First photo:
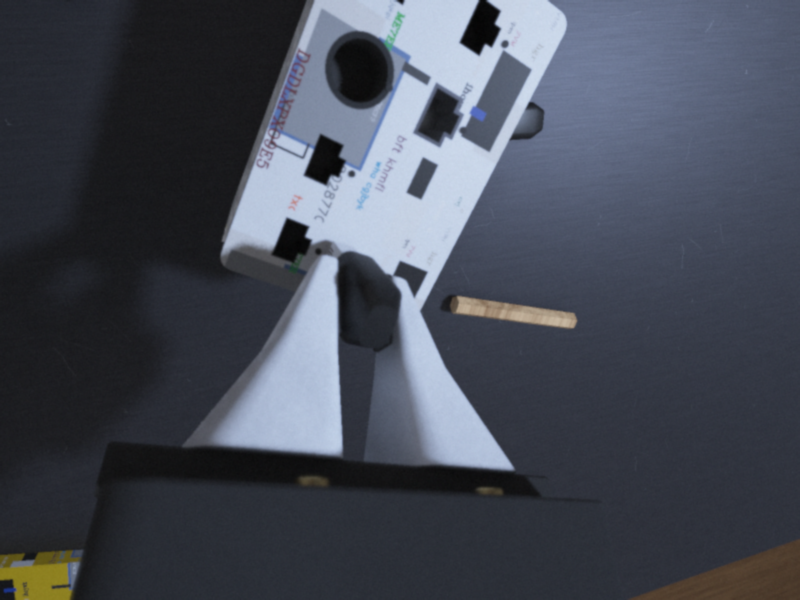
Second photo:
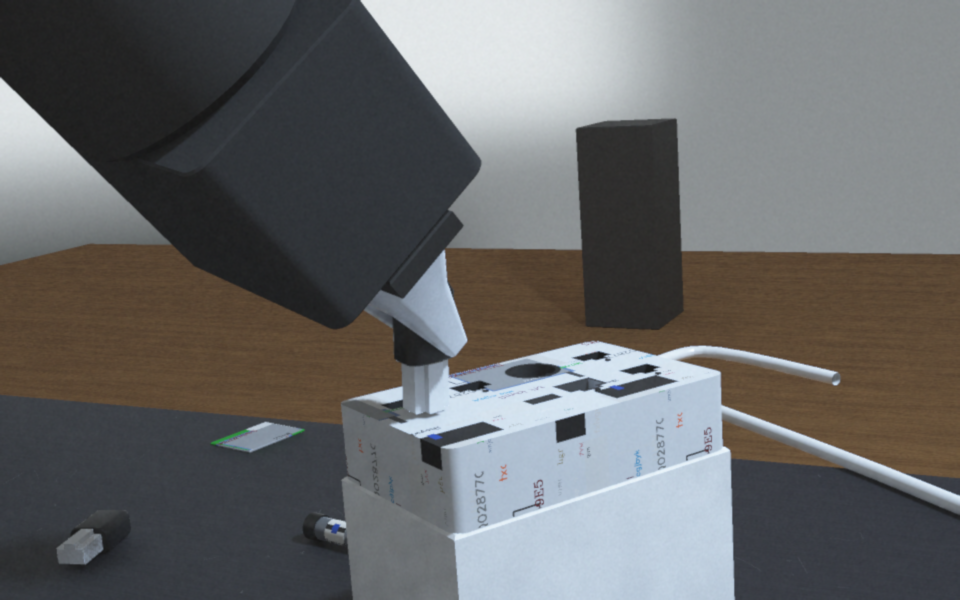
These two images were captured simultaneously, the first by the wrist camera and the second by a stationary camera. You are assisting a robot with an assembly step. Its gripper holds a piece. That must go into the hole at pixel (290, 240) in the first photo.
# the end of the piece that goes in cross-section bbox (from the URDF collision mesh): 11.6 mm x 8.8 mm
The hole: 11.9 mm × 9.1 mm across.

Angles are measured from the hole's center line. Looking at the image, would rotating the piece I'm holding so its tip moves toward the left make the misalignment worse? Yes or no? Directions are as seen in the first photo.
Yes
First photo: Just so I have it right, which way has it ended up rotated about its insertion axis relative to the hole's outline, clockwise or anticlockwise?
Anticlockwise
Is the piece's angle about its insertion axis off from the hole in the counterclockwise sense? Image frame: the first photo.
Yes.
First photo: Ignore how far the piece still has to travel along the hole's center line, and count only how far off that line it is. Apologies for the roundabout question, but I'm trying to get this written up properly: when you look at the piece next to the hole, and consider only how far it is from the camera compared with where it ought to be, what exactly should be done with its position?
Move it closer to the camera
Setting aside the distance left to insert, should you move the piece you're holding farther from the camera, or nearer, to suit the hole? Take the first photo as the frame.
Nearer
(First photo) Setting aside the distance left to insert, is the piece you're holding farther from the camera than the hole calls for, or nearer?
Farther
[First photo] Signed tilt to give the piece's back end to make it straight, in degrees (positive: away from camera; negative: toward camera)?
-3°
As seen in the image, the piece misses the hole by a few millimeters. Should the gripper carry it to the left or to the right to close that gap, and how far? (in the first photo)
To the left, 11 mm
